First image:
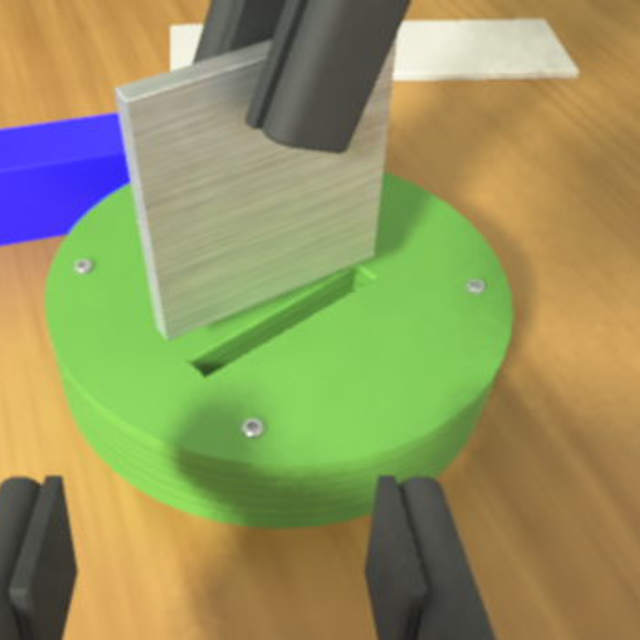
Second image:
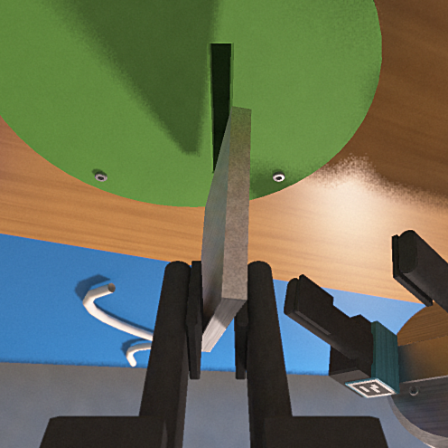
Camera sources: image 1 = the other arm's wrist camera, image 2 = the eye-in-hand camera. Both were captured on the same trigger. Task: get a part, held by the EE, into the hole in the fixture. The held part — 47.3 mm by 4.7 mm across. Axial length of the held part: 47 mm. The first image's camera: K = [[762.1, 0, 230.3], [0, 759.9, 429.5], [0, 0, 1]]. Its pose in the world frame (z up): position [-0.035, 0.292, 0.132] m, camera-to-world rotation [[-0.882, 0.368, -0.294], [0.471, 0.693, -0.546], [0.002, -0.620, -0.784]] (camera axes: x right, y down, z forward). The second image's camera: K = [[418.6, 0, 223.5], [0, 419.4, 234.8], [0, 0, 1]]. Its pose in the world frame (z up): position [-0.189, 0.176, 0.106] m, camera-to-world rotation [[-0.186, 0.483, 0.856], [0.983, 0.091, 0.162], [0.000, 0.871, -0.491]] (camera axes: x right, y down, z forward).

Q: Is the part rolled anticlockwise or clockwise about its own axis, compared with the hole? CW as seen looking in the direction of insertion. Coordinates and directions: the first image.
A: clockwise
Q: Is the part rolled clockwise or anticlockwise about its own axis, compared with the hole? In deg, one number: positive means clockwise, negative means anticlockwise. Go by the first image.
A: 10
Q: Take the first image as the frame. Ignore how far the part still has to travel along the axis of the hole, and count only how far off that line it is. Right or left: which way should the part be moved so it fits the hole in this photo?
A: right
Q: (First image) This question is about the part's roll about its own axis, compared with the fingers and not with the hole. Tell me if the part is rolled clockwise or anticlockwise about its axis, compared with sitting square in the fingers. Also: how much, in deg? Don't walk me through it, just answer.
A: clockwise, 10 degrees
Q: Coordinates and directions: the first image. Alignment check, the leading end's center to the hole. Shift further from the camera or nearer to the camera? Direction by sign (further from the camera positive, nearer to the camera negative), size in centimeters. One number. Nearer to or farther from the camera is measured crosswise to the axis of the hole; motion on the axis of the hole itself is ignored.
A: 0.5
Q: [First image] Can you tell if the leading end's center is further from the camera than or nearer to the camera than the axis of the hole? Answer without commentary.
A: nearer
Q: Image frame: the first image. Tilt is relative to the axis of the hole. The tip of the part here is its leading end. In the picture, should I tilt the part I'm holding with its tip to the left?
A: Yes
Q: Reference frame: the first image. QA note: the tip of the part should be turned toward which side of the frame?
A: Left
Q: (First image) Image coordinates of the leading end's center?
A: (268, 290)
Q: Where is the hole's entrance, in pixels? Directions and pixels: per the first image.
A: (286, 316)
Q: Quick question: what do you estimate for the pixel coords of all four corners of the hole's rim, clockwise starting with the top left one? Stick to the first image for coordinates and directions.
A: (189, 360), (357, 265), (373, 277), (205, 374)
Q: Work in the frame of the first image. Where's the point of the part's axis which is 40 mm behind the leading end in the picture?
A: (264, 96)
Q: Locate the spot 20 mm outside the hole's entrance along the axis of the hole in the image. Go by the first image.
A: (292, 241)
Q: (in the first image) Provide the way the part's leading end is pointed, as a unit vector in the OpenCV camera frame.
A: [0.06, 0.63, 0.77]
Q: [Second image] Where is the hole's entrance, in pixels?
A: (220, 119)
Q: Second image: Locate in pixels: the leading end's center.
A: (224, 166)
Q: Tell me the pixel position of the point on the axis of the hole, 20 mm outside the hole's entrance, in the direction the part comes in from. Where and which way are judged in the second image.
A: (220, 176)
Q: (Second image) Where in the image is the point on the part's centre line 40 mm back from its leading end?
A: (216, 300)
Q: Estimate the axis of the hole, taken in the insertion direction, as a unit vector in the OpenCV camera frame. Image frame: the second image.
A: [0.00, -0.87, 0.49]
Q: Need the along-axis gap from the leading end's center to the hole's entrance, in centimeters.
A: 1.2 cm
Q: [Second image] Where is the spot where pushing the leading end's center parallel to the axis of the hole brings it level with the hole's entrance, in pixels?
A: (224, 135)
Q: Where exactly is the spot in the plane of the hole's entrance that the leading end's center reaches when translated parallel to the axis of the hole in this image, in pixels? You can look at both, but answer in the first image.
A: (266, 332)
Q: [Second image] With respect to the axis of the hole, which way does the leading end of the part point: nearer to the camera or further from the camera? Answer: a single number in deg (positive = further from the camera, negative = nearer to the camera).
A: -2
